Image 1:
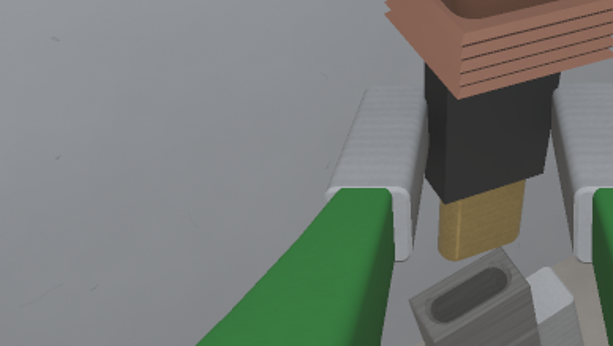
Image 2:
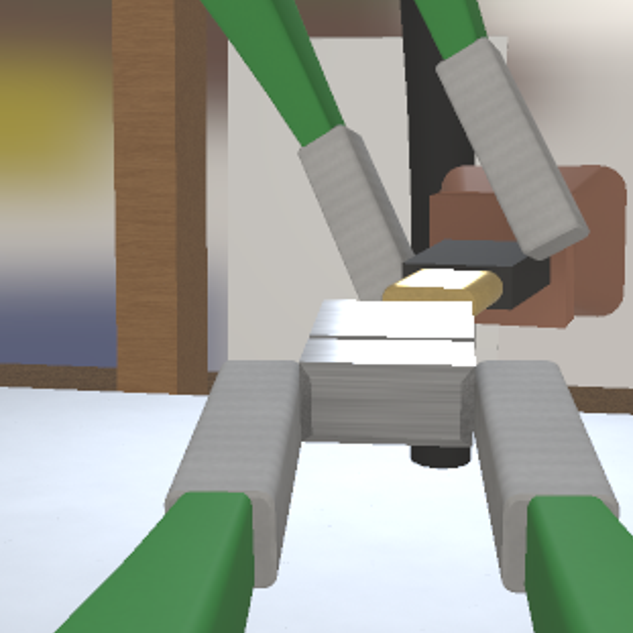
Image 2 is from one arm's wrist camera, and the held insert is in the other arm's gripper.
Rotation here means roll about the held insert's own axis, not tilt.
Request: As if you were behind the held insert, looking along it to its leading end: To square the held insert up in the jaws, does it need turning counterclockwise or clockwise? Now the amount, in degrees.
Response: clockwise, 29°
